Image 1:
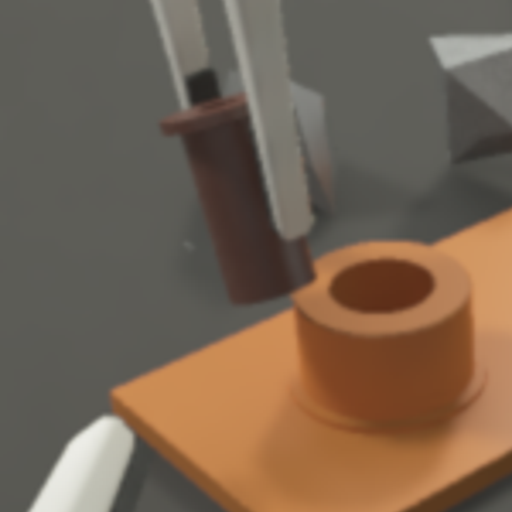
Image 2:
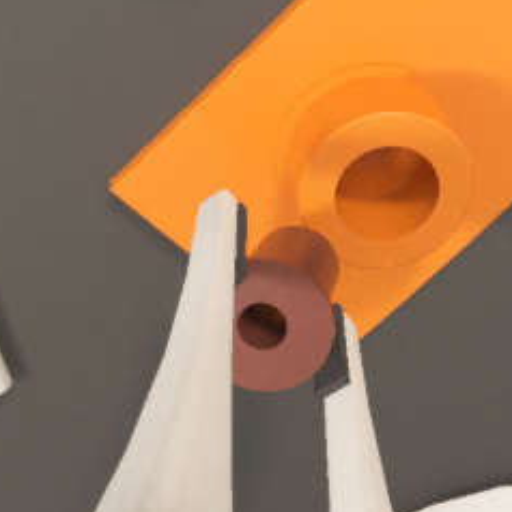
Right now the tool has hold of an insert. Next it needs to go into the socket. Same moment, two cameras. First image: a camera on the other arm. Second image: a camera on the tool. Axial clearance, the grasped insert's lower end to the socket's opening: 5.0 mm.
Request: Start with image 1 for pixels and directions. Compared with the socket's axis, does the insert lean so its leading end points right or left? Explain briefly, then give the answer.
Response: Leading end at (273, 289)
20 mm back along its center line: (236, 165)
If it were straight, that would be at (262, 173)
The difference has a component of 26.3 px left
At about 6.74 px/mm, that's 26.3 / 6.74 = 3.9 mm
Its rear end leans asin(3.9 / 20) = 11° that way, so its leading end points right
Final answer: Right
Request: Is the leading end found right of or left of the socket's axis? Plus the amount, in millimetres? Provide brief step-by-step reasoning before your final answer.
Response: Leading end at (273, 289), socket at (382, 285)
Gap along the axis ≈ 5.0 mm
Pushed straight in, it lands at (276, 317)
Its miss has a component of 107.6 px left
Scale that way ≈ 6.41 px/mm
Offset = 107.6 / 6.41 = 16.8 mm
Final answer: Left, 16.8 mm
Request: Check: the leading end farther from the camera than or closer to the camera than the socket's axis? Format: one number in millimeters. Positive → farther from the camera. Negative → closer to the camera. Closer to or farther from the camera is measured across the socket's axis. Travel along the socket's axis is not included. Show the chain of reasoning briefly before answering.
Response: Image 1: leading end at (273, 289), socket at (382, 285)
Image 2: leading end at (295, 267), socket at (387, 194)
Let g be the gap along the axis, d the offset away from image 1's camera, and s the offset to the right in image 1
s ≈ -16.8 mm
In image 1 it looks 0.5 mm out along the axis: 0.86 g + 0.52 d + 0.02 s = 0.5
In image 2 it looks 5.4 mm out along the axis: 0.49 g - 0.85 d + 0.17 s = 5.4
Solving: g = 5.1 mm, d = -6.8 mm
Final answer: -6.8
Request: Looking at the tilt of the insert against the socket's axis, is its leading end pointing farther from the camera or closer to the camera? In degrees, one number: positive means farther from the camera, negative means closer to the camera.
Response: -18
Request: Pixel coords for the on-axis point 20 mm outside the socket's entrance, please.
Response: (374, 173)
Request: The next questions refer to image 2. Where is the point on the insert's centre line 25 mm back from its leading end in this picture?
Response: (268, 316)
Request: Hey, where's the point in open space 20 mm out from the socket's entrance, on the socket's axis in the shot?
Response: (413, 256)
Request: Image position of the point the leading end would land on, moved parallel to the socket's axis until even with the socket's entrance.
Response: (292, 252)
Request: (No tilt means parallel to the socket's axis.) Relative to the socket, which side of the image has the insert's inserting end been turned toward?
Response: Right
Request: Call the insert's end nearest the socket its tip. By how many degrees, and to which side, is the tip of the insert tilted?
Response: 10° to the right
